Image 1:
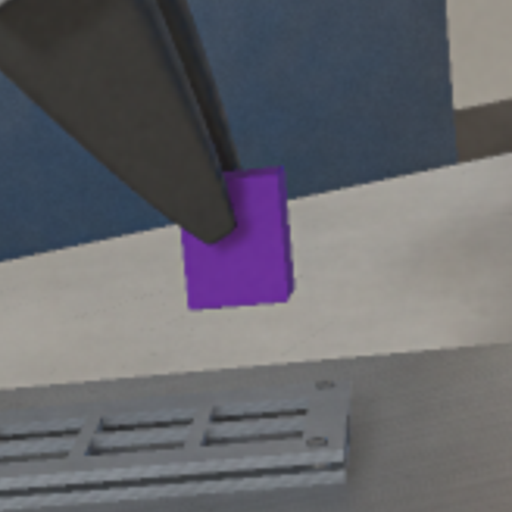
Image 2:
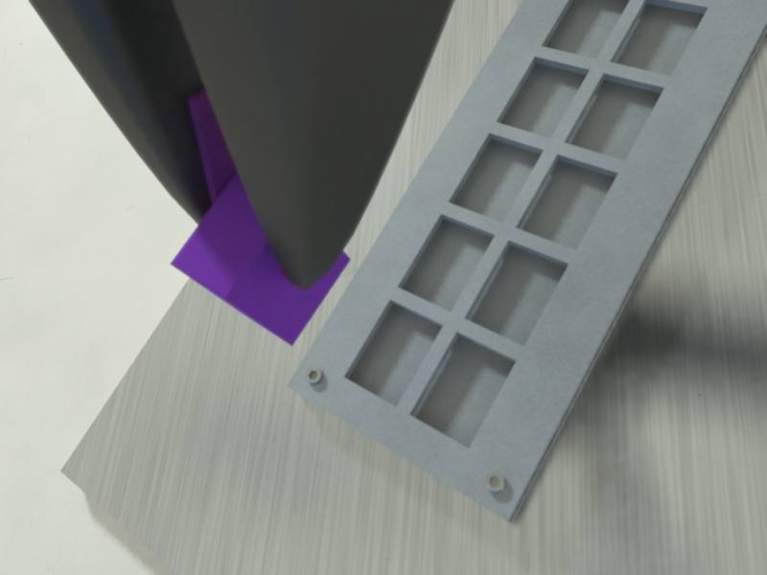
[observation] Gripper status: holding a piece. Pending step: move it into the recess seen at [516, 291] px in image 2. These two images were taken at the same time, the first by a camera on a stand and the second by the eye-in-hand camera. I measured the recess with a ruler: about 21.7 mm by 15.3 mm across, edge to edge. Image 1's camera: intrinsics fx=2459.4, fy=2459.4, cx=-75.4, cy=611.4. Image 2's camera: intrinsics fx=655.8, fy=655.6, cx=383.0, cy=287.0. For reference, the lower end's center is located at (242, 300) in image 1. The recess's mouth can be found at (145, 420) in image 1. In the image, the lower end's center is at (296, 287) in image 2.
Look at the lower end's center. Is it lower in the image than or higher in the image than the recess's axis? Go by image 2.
Lower

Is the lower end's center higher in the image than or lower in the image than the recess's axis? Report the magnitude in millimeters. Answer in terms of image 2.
Lower, 6.5 mm

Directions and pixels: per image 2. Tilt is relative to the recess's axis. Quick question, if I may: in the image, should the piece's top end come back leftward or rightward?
It should come back 1.7° leftward.

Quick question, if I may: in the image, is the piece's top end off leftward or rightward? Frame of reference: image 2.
It is off 1.7° rightward.

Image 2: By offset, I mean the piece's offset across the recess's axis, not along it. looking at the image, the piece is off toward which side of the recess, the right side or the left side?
the left side

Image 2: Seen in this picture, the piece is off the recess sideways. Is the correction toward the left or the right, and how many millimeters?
Toward the right, 39.9 mm

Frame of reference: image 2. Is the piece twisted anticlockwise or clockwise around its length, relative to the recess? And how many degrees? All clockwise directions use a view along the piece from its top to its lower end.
Clockwise, 2.8°

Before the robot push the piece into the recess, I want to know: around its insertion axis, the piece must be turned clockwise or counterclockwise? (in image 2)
Counterclockwise

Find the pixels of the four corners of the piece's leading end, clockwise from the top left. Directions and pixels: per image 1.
(199, 299), (292, 291), (286, 302), (191, 310)

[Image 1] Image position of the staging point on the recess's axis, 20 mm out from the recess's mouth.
(135, 333)

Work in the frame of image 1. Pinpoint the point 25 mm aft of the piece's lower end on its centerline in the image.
(230, 179)

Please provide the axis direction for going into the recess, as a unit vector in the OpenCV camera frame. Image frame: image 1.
[0.14, 0.94, 0.31]

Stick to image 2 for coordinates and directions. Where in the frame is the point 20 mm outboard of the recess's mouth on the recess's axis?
(502, 254)

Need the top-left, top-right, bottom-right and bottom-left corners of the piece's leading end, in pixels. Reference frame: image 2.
(299, 234), (348, 261), (292, 343), (245, 312)

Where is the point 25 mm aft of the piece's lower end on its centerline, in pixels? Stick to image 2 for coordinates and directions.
(235, 232)

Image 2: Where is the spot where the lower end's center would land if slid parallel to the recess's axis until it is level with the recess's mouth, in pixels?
(352, 336)

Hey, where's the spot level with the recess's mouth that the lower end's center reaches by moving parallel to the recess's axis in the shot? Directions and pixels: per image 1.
(256, 446)

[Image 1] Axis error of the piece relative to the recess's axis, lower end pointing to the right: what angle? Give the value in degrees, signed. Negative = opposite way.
-0.4

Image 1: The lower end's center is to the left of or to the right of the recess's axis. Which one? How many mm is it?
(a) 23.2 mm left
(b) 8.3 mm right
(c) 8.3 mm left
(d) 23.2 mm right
d

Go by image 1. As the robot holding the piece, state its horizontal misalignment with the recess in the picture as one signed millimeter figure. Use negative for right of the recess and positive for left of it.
-23.2 mm
